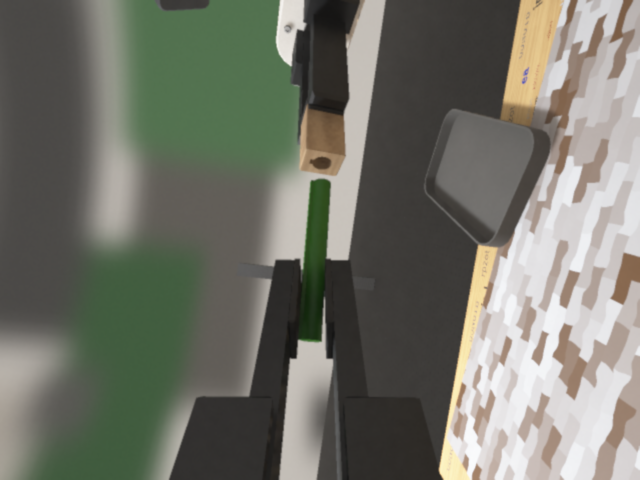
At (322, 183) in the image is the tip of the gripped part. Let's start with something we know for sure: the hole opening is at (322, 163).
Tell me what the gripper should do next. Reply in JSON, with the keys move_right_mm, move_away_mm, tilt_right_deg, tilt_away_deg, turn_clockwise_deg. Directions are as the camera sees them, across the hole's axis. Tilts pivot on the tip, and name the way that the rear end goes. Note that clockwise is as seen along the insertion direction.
{"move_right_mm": 0.0, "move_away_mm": 0.0, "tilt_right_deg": 4, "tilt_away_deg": -5, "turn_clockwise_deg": -1}
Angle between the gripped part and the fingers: 36°

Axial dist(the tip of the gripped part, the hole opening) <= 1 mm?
No
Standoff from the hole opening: 11.5 mm
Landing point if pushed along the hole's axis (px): (322, 163)
